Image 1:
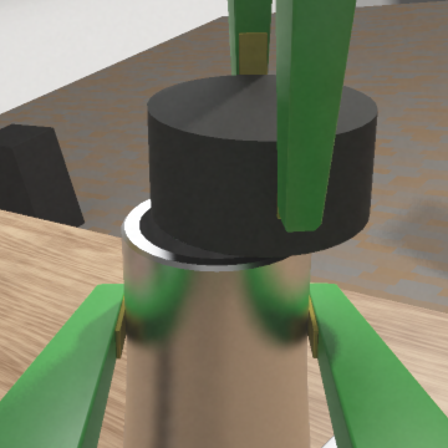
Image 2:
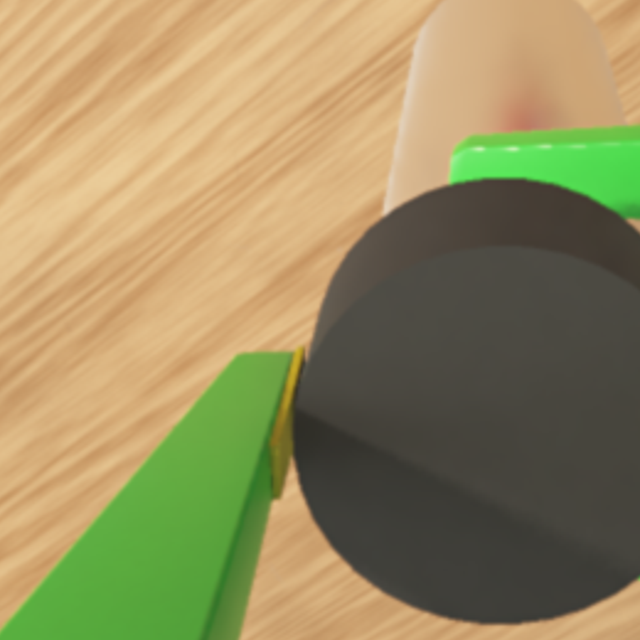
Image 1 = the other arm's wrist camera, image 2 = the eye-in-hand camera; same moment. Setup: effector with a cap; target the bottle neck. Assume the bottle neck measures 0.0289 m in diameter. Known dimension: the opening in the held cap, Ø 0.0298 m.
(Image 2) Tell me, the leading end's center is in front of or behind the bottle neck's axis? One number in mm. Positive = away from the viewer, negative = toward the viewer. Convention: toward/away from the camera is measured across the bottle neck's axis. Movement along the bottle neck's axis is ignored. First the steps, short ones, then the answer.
Image 2: leading end at [502, 352], bottle neck at [524, 414]
Image 1: leading end at [259, 207], bottle neck at [216, 222]
Let g be the gap along the axis, d the offset away from image 2's camera, and s the offset to the right in image 2
s ≈ -1.9 mm
In image 2 it looks -5.6 mm out along the axis: 0.46 g + 0.89 d + 0.01 s = -5.6
In image 1 it looks 2.2 mm out along the axis: 0.9 g - 0.06 d - 0.42 s = 2.2
Solving: g = 1.1 mm, d = -6.8 mm
Final answer: -6.8
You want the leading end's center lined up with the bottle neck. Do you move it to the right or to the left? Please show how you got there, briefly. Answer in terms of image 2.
Leading end at [502, 352], bottle neck at [524, 414]
Gap along the axis ≈ 1.1 mm
Pushed straight on, it lands at [502, 346]
Its miss has a component of 20.8 px to the left
Scale that way ≈ 10.98 px/mm
Offset = 20.8 / 10.98 = 1.9 mm
Final answer: Right
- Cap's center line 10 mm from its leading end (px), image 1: [260, 146]
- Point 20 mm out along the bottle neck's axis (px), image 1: [216, 94]
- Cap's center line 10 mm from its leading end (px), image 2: [502, 403]
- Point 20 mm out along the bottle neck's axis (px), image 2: [530, 533]
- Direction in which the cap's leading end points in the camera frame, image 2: [-0.03, -0.28, 0.96]
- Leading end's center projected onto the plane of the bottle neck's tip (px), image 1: [259, 214]
